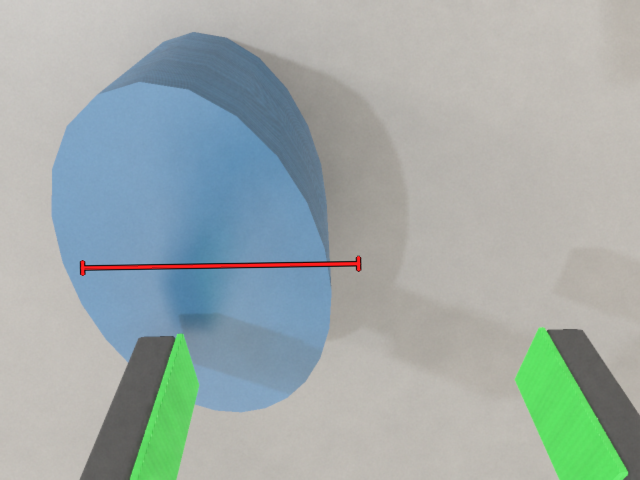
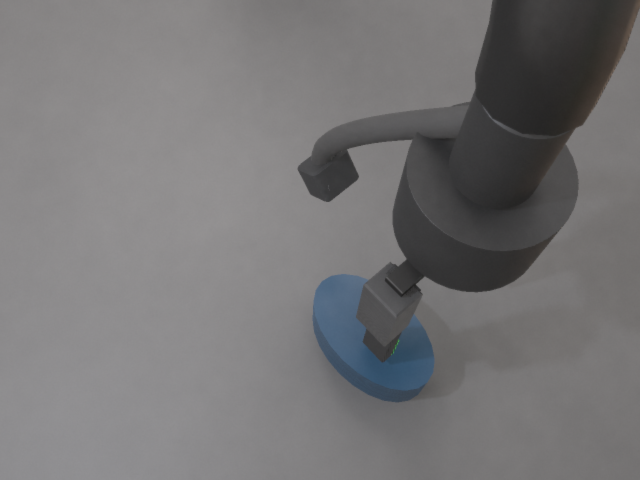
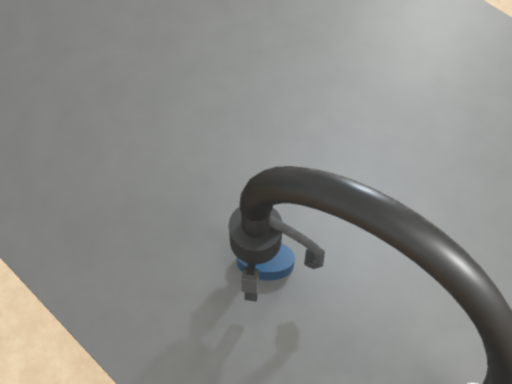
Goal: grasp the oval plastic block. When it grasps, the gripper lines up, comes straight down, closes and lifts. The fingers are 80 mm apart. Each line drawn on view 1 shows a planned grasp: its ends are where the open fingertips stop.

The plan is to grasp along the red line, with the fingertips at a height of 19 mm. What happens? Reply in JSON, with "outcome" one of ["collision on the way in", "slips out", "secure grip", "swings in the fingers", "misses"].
{"outcome": "secure grip"}
